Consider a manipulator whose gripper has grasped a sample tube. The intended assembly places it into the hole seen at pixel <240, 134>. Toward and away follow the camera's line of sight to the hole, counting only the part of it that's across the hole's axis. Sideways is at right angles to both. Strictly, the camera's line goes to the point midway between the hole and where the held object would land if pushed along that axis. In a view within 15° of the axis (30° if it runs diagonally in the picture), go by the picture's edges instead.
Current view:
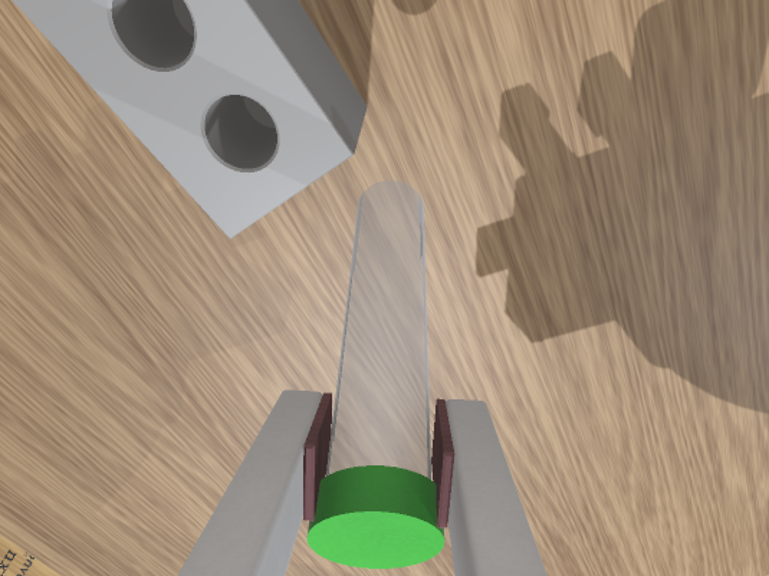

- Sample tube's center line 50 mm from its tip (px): (385, 321)
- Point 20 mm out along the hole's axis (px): (221, 154)
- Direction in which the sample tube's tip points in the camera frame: [0.01, -0.73, 0.68]
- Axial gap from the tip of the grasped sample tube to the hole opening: 0.0093 m
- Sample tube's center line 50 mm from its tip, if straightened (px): (384, 291)
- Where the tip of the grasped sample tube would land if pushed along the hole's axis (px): (391, 196)
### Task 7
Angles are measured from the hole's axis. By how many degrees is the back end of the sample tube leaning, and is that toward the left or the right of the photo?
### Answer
5.0°, toward the right.
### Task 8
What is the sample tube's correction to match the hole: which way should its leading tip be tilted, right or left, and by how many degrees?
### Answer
Right, 5.0 degrees
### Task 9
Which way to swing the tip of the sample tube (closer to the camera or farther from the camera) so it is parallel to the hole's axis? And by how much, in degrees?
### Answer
Farther, 9.3°
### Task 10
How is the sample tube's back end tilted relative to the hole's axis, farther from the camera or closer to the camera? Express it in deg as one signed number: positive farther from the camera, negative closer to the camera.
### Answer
+9.3
